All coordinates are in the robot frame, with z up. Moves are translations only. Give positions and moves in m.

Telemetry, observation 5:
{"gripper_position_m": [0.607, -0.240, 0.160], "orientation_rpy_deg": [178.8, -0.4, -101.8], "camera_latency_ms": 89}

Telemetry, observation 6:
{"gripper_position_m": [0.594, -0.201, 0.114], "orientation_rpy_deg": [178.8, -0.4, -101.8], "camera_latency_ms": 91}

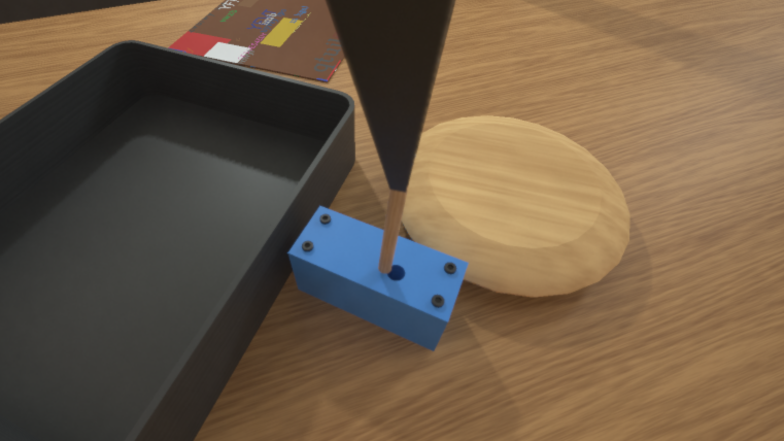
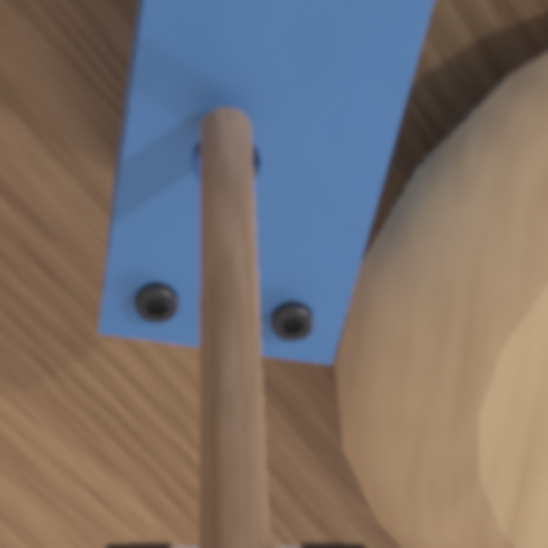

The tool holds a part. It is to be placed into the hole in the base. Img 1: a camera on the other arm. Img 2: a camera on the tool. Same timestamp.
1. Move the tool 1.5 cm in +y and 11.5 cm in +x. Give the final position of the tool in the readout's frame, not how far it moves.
[0.709, -0.186, 0.114]

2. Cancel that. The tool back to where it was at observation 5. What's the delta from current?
[0.013, -0.039, 0.046]

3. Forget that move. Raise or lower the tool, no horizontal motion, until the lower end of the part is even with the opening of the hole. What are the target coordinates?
[0.594, -0.201, 0.113]
